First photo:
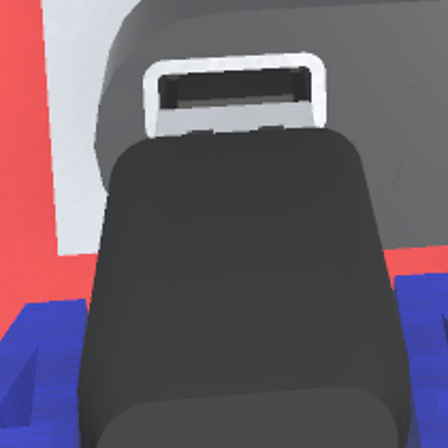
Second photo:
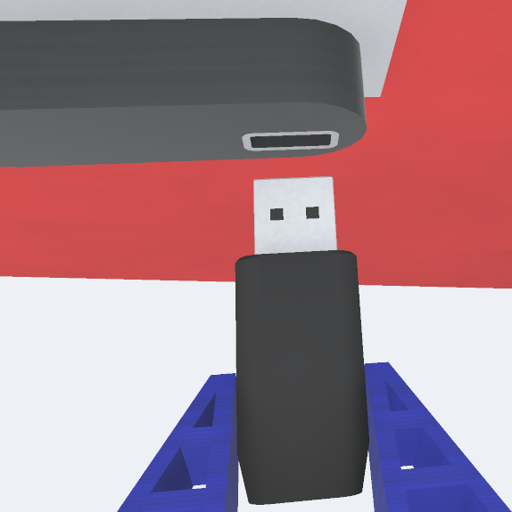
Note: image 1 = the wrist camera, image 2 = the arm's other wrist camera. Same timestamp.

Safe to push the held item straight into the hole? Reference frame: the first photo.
Yes. It's lined up and straight, so slide it straight in.
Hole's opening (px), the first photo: (235, 99)
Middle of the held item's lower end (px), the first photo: (235, 131)
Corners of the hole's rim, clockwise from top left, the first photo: (157, 74), (310, 65), (312, 123), (160, 132)
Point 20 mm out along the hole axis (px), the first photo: (240, 207)
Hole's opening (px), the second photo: (291, 141)
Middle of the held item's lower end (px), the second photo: (293, 181)
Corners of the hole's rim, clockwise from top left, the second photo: (249, 136), (331, 133), (330, 145), (252, 148)
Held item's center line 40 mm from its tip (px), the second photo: (304, 463)
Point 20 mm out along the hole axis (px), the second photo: (296, 266)
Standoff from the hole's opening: 6.7 mm
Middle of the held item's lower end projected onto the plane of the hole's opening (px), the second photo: (291, 140)
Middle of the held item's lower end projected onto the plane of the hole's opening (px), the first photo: (234, 99)
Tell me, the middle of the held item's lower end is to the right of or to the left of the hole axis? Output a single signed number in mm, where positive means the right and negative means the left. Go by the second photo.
0.1
